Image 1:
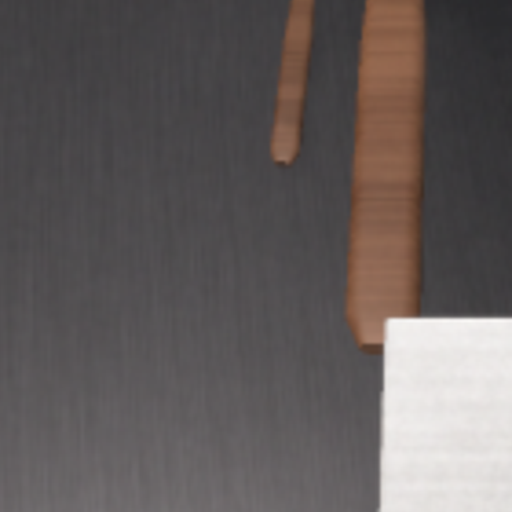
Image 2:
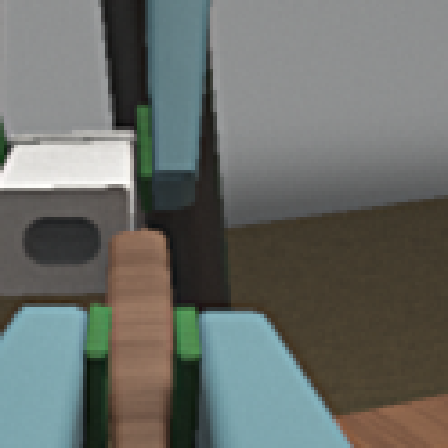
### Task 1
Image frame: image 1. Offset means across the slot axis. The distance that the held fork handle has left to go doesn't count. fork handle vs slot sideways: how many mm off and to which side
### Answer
11.7 mm, left
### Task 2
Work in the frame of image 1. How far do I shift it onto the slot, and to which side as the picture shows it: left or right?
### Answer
11.7 mm to the right
